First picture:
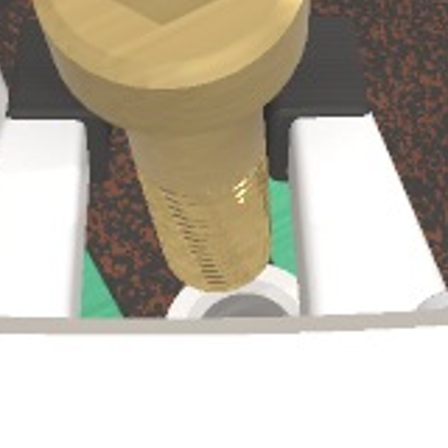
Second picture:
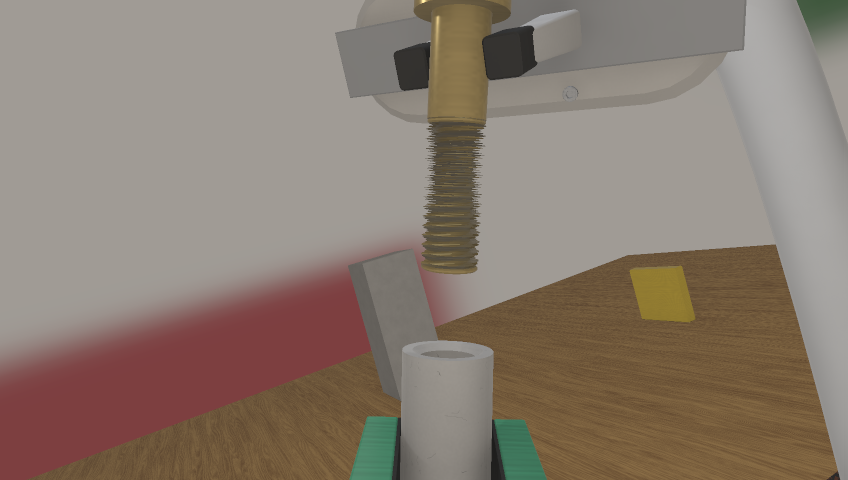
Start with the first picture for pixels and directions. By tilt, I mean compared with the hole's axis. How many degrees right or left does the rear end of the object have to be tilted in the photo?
4° right.

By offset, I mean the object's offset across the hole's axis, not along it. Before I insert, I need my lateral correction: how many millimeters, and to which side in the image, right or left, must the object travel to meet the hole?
5 mm, right

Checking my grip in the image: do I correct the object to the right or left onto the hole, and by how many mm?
Right, 5 mm

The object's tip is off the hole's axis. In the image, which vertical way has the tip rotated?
Down

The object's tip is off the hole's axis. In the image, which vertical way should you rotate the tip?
Up

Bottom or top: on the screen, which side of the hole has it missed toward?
top
